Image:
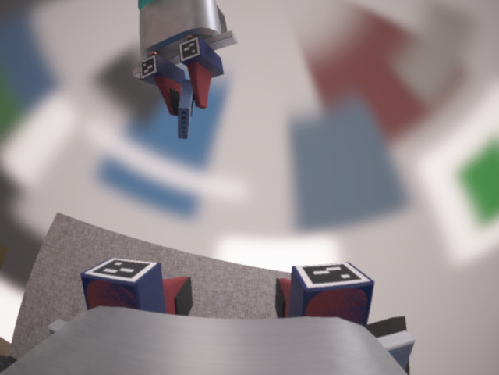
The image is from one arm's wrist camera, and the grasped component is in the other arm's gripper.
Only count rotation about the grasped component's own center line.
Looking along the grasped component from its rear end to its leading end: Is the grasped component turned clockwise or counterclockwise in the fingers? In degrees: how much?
32° counterclockwise

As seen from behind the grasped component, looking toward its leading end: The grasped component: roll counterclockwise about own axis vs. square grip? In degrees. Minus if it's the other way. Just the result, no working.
32

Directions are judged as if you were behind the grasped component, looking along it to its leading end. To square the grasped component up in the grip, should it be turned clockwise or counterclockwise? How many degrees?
32° clockwise
